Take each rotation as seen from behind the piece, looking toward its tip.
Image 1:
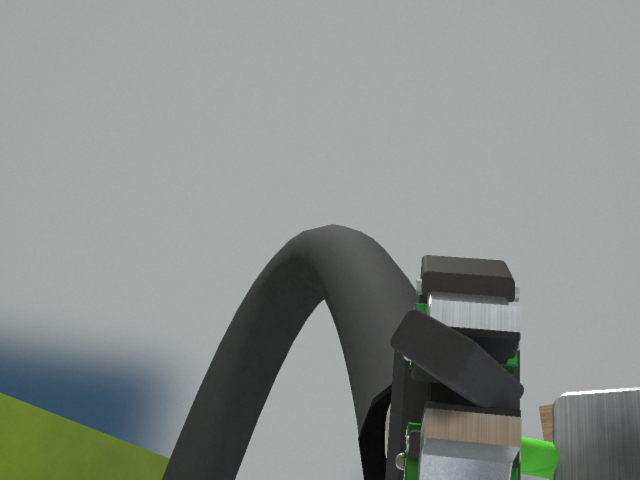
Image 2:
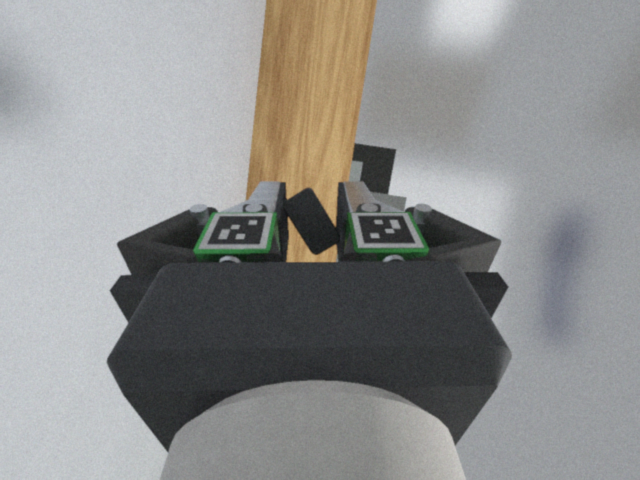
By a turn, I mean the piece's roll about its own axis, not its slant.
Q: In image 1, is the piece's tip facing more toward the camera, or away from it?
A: Toward

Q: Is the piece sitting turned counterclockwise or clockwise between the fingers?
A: Counterclockwise
